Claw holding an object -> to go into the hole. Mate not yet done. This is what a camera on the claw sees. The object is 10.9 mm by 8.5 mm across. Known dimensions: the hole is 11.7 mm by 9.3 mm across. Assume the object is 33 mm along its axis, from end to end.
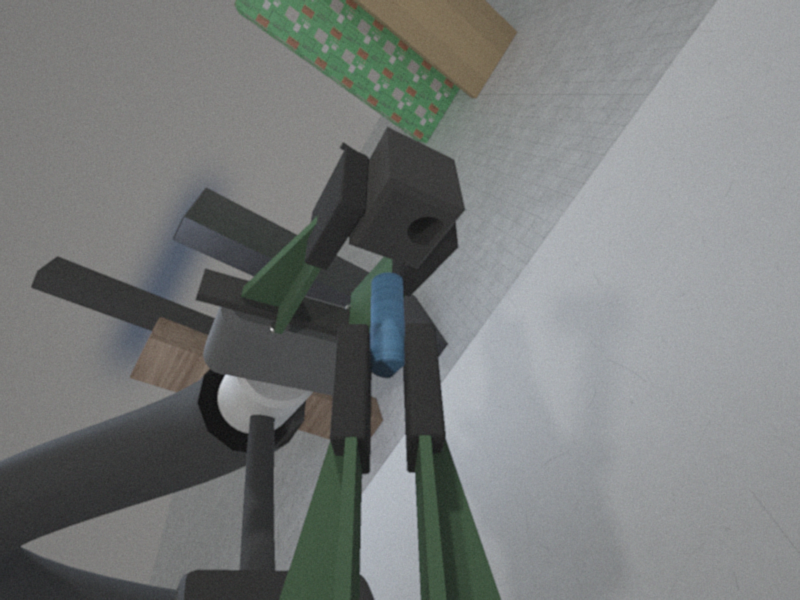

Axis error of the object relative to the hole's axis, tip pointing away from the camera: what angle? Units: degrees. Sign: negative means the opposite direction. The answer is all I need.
0
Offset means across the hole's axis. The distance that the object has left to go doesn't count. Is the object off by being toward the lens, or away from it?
Away from the lens, 18.9 mm.
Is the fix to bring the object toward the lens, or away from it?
Toward the lens, 18.9 mm.
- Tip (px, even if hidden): [387, 282]
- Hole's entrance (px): [426, 231]
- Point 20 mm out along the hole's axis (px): [432, 280]
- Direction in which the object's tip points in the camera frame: [-0.04, -0.78, 0.62]
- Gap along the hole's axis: 2.7 mm
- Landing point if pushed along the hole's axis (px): [387, 276]
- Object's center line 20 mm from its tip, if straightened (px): [389, 331]
